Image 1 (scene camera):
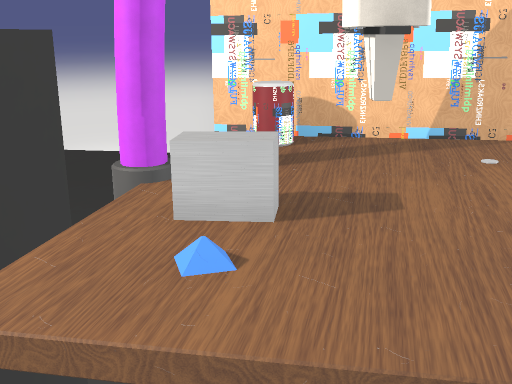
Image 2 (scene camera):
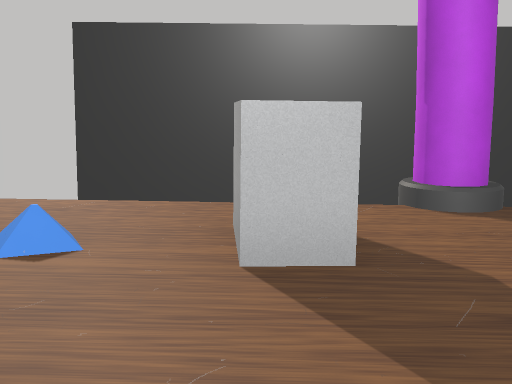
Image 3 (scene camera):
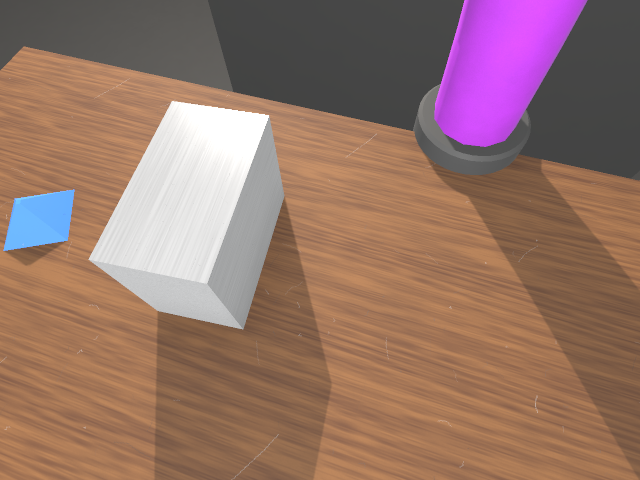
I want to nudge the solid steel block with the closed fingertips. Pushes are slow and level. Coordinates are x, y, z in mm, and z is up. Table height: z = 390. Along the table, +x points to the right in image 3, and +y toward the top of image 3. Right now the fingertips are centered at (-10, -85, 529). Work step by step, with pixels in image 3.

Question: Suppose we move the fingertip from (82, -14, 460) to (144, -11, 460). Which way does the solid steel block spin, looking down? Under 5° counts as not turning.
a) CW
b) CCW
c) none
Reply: Center of mass: (209, 220)
Path: (65, 280) to (184, 274)
Looking along the push, its line passes 48 mm right of the center of mass.
Pushing on the right turns it counterclockwise.
Answer: b
